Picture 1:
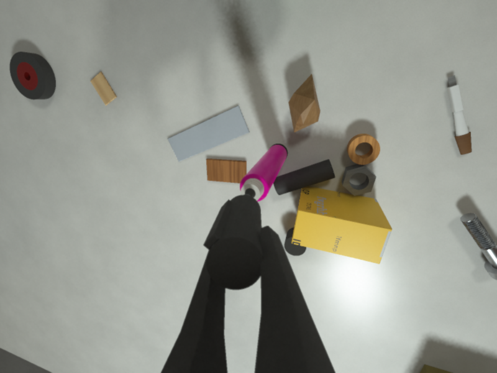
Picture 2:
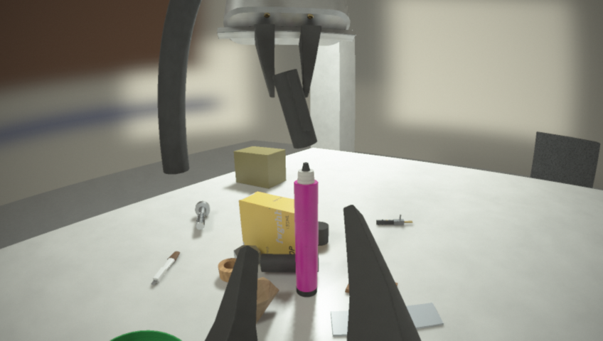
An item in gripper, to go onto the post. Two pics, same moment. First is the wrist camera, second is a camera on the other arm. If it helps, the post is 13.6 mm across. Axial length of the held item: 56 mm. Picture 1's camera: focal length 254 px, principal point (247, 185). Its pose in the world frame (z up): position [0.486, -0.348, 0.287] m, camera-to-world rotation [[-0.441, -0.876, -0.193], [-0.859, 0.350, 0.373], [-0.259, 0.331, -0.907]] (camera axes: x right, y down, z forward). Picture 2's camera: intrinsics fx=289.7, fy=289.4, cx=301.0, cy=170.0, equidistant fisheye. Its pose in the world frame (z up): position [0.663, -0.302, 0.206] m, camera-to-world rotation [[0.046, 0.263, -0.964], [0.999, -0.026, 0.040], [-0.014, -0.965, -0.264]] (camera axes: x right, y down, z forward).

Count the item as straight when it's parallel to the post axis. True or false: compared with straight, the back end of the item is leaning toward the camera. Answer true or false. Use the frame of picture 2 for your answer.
true

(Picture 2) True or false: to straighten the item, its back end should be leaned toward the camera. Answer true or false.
false

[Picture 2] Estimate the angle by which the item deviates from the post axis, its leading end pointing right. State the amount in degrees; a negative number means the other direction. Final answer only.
15.0

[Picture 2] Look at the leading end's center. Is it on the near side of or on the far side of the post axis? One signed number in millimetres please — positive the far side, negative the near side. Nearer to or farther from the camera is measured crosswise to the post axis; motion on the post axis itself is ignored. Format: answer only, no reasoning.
3
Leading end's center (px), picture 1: (243, 211)
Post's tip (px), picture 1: (247, 197)
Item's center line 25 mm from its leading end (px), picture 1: (240, 228)
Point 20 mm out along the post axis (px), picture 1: (237, 211)
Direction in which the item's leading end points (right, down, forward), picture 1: [0.04, -0.20, 0.98]
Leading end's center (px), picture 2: (305, 144)
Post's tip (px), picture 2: (305, 162)
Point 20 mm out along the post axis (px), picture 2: (305, 136)
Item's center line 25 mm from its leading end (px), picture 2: (296, 112)
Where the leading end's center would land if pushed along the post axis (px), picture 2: (305, 161)
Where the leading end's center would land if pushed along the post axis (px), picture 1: (249, 201)

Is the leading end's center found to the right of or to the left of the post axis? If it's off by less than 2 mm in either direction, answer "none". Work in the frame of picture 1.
none
